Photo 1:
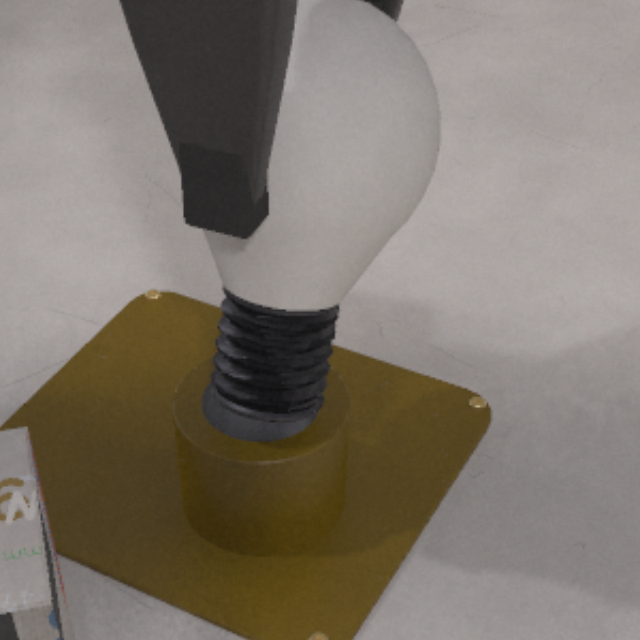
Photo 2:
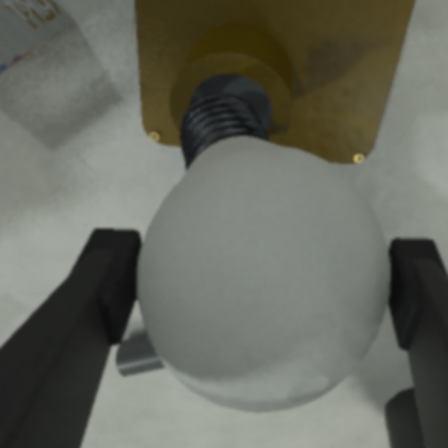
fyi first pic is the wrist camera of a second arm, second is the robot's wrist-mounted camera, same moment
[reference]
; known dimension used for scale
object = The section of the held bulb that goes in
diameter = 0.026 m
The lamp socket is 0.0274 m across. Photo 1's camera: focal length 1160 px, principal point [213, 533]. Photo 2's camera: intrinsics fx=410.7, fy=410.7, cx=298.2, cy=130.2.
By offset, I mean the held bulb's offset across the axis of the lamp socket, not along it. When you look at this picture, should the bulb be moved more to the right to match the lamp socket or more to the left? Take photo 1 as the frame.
left
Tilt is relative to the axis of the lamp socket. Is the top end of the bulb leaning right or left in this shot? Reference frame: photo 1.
Right.
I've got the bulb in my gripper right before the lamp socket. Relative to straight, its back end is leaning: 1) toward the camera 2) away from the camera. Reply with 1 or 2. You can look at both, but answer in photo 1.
2
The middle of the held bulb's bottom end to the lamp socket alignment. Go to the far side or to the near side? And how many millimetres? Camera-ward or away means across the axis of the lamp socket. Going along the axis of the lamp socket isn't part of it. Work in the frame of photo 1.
4.4 mm to the far side
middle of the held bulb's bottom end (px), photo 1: [266, 397]
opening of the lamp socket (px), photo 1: [261, 400]
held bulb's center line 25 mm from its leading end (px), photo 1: [282, 291]
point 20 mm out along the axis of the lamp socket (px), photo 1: [259, 330]
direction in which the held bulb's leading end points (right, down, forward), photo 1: [-0.11, 0.84, 0.53]
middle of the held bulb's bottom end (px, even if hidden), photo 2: [219, 126]
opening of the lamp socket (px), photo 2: [231, 111]
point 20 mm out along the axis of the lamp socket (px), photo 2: [223, 145]
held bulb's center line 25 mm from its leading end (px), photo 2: [235, 173]
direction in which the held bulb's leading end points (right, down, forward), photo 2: [-0.33, -0.53, 0.78]
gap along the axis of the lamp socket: 4.7 mm
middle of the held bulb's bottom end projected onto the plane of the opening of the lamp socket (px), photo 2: [221, 118]
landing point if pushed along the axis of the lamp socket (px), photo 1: [266, 413]
